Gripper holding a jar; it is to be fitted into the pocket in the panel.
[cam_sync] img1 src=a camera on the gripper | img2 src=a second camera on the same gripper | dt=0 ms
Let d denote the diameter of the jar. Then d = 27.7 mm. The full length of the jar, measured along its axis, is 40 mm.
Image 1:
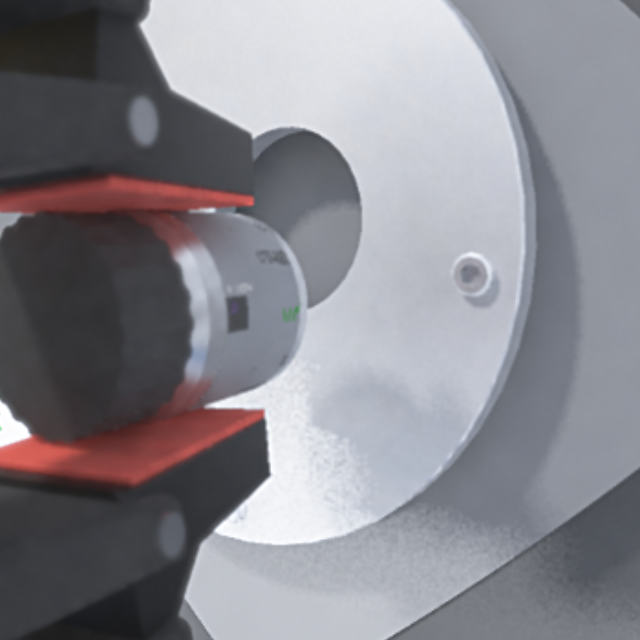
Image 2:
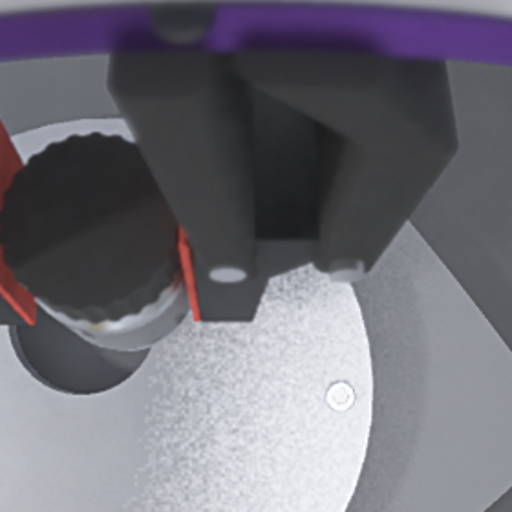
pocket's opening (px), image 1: (282,219)
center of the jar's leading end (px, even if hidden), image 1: (236,302)
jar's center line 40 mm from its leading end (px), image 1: (44,328)
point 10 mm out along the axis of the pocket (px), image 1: (247,218)
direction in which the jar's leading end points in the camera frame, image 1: [0.34, -0.06, 0.94]
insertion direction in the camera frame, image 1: [0.46, -0.06, 0.89]
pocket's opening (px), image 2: (81,317)
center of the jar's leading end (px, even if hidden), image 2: (128,281)
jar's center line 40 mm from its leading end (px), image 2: (86,218)
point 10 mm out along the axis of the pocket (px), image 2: (70,315)
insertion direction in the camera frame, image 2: [0.00, -0.07, 1.00]
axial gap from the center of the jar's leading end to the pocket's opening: 20.4 mm
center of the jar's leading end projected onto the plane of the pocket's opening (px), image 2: (142,290)
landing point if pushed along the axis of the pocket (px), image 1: (311,293)

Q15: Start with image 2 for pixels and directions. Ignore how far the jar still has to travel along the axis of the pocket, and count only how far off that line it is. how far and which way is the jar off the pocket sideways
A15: 13.8 mm right

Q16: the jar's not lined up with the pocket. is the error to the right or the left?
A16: to the right

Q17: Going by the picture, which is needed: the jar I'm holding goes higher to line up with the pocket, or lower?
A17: lower

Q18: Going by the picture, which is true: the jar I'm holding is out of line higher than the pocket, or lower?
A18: higher

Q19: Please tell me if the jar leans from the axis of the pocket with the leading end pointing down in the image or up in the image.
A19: down

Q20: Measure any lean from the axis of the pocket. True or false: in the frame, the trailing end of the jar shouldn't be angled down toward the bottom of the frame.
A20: False

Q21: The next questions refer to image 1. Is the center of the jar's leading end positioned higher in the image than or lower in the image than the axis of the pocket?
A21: lower

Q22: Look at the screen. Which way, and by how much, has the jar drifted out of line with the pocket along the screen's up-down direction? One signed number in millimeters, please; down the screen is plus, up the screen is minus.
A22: +13.7 mm
